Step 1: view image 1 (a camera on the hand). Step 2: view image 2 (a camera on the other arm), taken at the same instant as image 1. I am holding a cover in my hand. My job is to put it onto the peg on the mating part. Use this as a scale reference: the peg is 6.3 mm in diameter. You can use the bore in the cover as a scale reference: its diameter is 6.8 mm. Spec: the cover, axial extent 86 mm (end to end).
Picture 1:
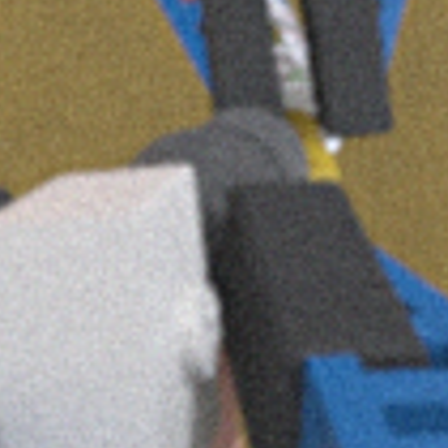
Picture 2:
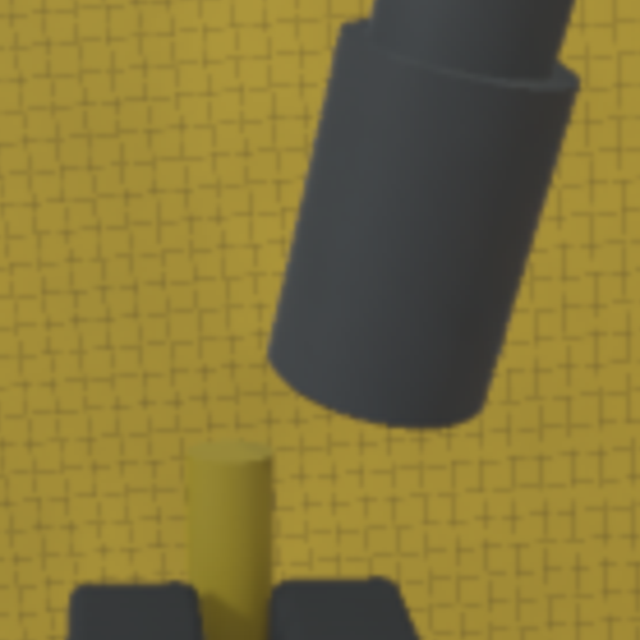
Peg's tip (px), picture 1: [320, 194]
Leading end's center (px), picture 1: [247, 168]
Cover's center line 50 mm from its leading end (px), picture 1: [175, 253]
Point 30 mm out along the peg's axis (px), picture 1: [363, 307]
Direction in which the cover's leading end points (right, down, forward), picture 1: [0.23, 0.04, 0.97]
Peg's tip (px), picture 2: [230, 451]
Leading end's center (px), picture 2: [374, 377]
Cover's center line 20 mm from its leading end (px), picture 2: [451, 84]
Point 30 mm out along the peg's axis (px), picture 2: [229, 22]
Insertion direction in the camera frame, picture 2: [0.01, 0.99, 0.16]
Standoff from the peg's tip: 6.7 mm
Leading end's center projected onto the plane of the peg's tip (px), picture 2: [373, 476]
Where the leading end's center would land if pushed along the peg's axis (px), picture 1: [242, 148]
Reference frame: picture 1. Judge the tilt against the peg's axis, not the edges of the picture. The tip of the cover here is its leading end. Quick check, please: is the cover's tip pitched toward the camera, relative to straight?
No
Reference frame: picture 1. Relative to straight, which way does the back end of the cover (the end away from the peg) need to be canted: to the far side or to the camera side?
Far side
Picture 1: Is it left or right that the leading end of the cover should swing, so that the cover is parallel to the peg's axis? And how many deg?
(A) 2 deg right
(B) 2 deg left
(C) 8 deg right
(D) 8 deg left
D
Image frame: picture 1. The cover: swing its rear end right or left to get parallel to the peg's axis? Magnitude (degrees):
Right, 8 deg
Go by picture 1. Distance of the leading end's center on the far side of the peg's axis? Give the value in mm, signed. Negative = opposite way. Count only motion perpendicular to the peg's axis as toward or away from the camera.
-8.7
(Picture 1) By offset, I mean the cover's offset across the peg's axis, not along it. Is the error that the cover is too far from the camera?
No
